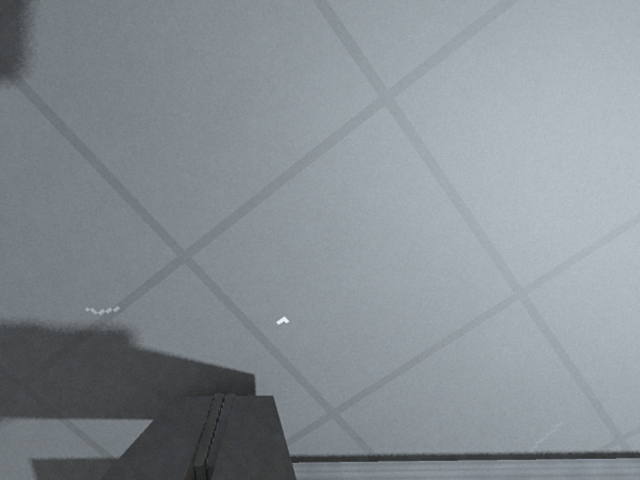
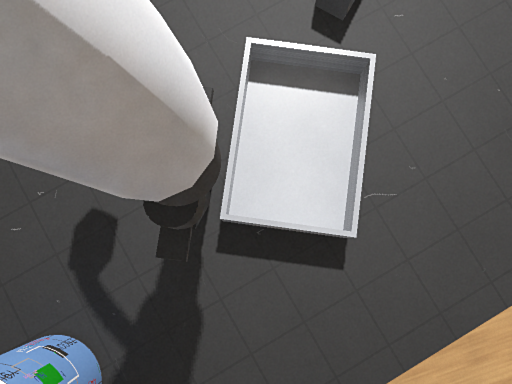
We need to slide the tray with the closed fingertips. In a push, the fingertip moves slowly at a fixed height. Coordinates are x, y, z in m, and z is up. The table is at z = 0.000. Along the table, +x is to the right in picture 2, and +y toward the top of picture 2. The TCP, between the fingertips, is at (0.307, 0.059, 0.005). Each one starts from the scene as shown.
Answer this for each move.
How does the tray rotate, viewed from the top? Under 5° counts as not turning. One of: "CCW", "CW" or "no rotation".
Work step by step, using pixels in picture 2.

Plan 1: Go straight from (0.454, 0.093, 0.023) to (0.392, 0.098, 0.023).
Center of mass: (296, 141)
Path: (388, 145) to (310, 139)
The line of the push goes through the center of mass.
That leaves almost no lever to turn it.
Answer: no rotation

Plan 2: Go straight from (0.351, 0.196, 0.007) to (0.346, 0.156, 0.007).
Center of mass: (296, 141)
Path: (258, 31) to (251, 76)
Looking along the push, its line passes 0.045 m right of the center of mass.
Pushing on the right turns it counterclockwise.
Answer: CCW
